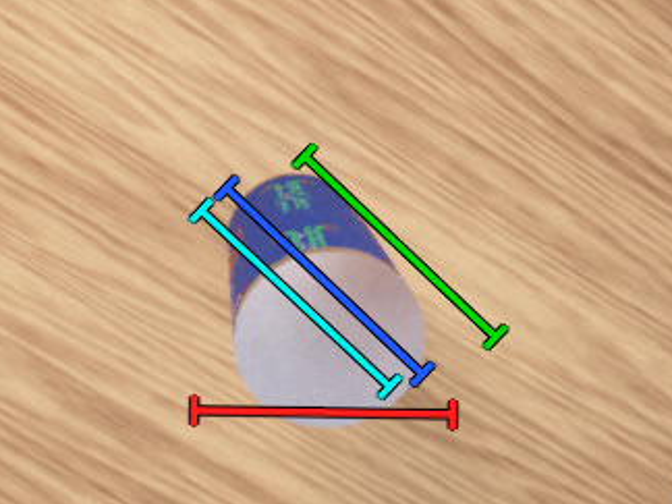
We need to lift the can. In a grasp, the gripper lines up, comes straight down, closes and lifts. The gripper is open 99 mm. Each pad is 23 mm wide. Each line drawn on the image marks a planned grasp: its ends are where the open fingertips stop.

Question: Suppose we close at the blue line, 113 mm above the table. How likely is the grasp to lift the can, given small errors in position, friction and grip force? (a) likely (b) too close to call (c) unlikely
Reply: a
